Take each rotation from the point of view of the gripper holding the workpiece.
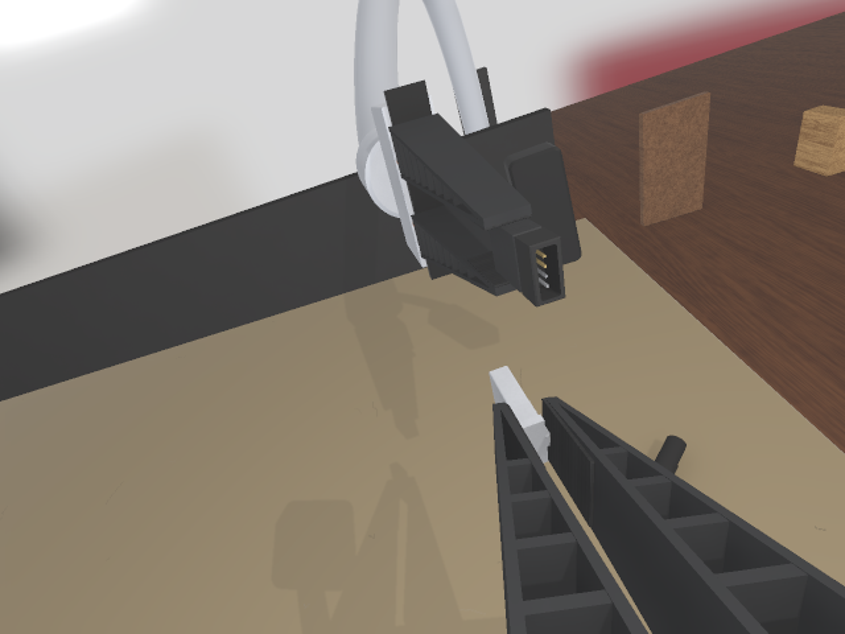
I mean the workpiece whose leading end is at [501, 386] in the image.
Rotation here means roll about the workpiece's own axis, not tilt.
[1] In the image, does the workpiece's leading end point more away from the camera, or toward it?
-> away
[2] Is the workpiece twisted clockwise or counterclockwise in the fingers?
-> counterclockwise
